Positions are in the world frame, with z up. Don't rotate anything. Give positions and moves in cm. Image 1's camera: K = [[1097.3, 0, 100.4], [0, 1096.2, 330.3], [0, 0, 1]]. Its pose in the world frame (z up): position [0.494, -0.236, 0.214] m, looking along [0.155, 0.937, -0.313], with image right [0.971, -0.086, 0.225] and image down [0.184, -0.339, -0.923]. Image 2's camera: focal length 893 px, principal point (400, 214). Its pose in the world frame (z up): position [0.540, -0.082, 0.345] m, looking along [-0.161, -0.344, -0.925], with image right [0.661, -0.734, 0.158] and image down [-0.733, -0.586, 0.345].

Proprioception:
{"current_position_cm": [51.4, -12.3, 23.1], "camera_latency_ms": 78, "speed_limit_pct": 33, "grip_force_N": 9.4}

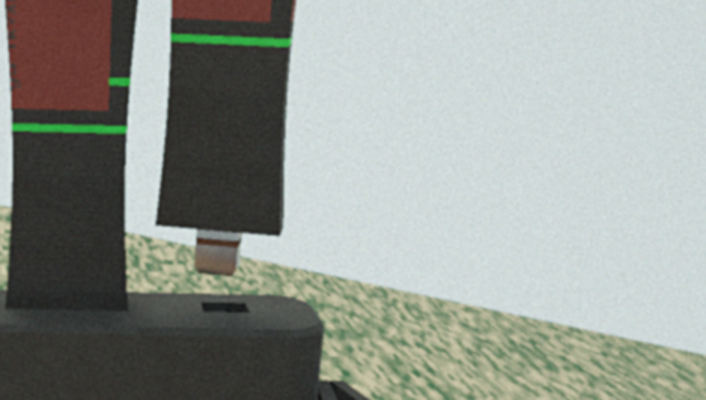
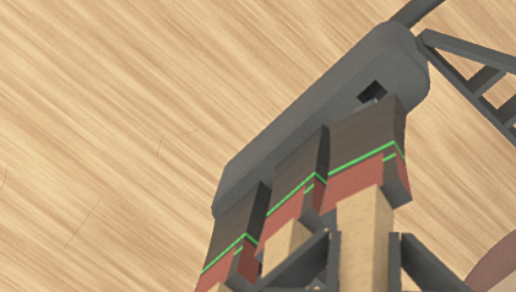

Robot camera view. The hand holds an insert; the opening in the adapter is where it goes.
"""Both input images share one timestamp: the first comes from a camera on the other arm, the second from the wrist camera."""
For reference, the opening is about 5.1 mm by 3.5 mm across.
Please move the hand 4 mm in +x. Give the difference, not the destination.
[0.4, 0.0, 0.0]
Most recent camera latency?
78 ms
